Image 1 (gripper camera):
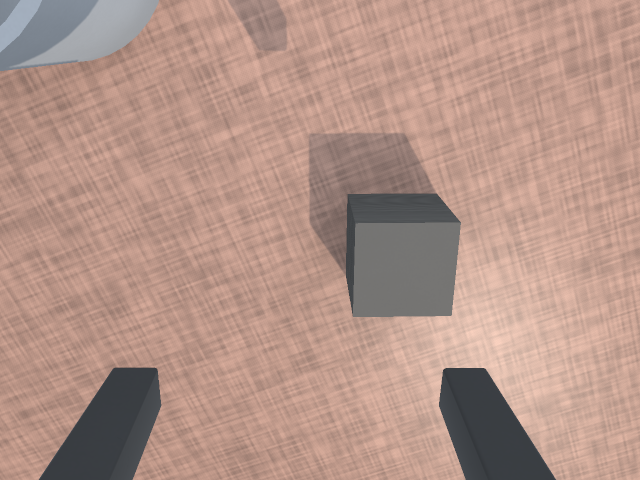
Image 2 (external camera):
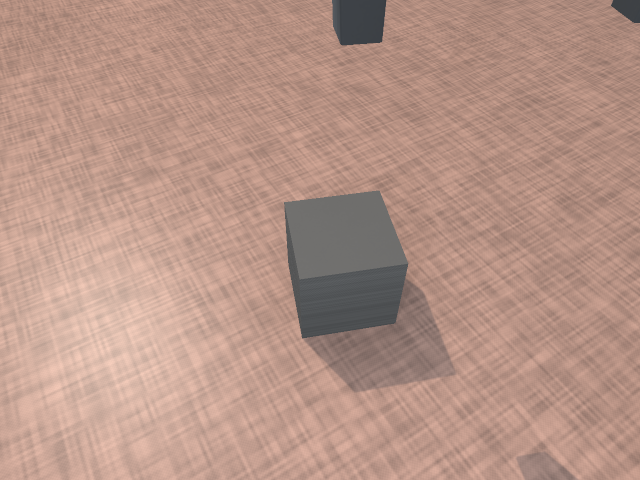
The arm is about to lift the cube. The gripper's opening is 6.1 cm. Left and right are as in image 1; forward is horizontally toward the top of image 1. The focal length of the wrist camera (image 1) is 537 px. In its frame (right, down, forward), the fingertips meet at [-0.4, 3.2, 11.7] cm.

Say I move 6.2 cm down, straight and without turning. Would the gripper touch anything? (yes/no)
no

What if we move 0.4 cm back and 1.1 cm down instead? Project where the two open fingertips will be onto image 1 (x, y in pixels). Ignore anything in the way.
[172, 375] and [429, 375]

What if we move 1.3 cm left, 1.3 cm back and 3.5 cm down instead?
[149, 351] and [363, 352]
